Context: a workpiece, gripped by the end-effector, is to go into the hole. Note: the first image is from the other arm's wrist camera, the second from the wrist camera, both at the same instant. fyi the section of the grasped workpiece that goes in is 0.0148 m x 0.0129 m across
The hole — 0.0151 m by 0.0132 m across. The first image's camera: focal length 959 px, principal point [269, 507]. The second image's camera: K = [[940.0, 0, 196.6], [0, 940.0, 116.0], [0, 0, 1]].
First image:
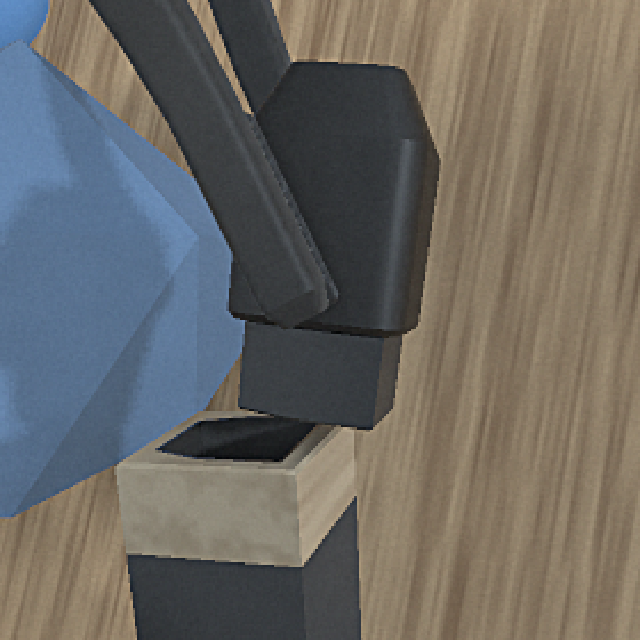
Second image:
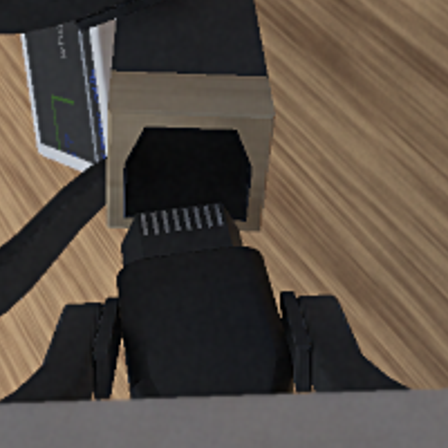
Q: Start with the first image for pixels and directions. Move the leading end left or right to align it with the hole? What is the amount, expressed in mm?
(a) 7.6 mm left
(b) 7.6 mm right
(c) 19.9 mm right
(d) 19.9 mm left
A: a

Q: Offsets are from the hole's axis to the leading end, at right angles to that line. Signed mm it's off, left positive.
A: -7.6 mm

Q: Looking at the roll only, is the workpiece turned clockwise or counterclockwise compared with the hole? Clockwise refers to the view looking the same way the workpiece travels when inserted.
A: Counterclockwise

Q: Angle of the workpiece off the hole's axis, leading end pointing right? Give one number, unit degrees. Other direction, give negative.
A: -10

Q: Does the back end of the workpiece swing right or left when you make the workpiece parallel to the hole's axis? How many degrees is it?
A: Left, 10°

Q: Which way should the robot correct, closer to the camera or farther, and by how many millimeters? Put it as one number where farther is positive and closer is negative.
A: +3.3 mm

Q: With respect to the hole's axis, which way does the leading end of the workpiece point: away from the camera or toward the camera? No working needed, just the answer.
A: Toward

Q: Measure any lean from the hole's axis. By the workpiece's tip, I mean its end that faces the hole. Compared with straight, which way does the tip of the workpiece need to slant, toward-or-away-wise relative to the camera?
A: Away from the camera

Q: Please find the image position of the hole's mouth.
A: [240, 436]

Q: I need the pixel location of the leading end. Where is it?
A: [316, 411]

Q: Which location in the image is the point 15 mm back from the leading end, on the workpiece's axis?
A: [334, 250]

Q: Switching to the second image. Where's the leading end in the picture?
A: [180, 242]

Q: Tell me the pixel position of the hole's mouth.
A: [187, 175]

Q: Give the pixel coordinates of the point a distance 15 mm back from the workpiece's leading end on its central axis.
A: [200, 340]

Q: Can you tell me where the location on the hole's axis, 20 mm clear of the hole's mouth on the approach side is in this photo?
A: [191, 287]

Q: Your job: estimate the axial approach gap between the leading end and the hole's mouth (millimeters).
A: 3.0 mm

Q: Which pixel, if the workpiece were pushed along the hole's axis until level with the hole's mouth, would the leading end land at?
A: [179, 227]

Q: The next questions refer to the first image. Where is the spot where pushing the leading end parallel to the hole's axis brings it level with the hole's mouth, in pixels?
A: [318, 440]

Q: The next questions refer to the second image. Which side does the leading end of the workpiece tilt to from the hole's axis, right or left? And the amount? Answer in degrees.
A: Left, 8°
